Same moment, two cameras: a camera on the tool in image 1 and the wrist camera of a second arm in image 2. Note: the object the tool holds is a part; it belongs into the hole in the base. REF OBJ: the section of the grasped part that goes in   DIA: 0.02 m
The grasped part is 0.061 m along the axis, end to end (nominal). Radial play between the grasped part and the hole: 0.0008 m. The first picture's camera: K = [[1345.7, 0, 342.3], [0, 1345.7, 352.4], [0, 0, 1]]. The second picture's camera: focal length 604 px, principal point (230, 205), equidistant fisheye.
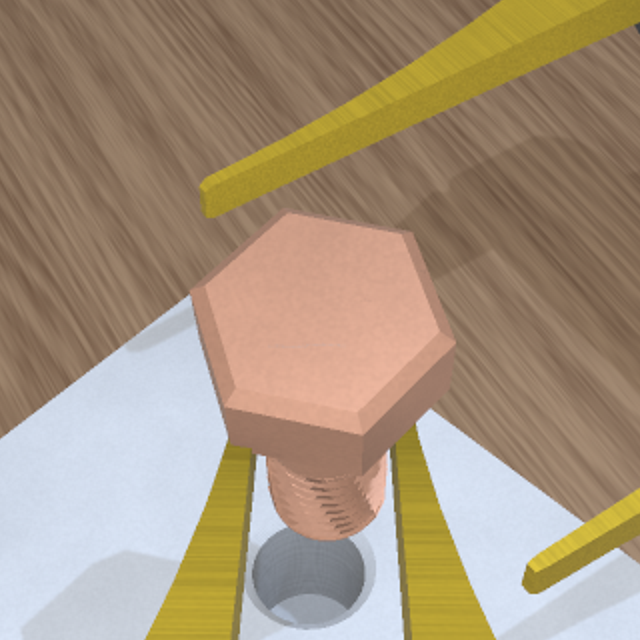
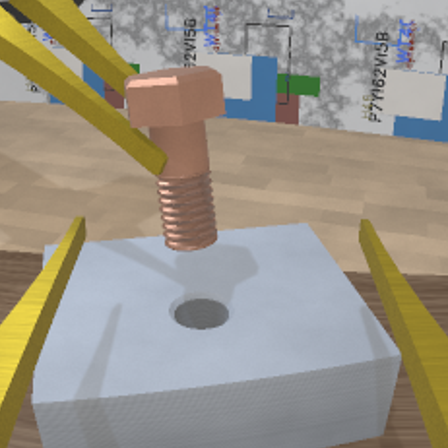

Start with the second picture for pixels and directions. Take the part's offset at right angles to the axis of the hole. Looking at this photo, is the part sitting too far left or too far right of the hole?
It's sitting too far left.
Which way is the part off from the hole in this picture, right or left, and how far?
Left, 3.4 mm
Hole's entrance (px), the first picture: (308, 567)
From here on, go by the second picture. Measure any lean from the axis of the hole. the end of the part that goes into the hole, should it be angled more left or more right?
left
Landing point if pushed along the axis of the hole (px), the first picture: (326, 576)
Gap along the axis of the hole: 31.3 mm
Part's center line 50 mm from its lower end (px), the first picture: (322, 348)
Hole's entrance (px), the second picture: (201, 309)
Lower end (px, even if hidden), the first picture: (327, 488)
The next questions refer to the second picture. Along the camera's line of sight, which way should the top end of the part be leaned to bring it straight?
Toward the camera
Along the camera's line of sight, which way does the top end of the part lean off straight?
Away from the camera
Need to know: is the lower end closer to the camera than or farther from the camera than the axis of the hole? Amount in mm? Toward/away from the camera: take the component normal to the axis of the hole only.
Closer, 1.5 mm
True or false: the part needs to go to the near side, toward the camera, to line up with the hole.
False
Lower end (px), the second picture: (191, 241)
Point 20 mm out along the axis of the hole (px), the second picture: (201, 265)
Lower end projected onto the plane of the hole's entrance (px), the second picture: (192, 312)
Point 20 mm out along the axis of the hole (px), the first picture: (308, 513)
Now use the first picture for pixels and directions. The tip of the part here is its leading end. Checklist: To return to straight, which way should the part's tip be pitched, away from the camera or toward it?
The tip should be pitched 9° toward the camera.
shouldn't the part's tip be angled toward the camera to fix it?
yes
